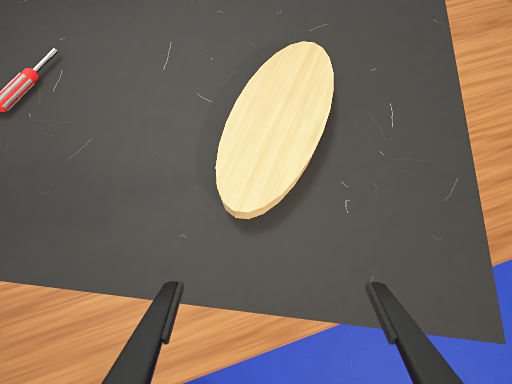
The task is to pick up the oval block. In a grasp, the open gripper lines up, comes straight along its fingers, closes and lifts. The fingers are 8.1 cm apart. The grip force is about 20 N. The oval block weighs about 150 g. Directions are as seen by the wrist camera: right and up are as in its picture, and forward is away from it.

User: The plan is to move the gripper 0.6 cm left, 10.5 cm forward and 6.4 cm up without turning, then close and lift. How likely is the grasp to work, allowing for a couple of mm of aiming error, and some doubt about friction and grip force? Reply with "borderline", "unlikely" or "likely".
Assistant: borderline

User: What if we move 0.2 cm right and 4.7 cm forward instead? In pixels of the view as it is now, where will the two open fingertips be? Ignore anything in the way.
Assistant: (207, 258) and (338, 259)

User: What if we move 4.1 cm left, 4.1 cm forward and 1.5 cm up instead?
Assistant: (132, 235) and (268, 236)
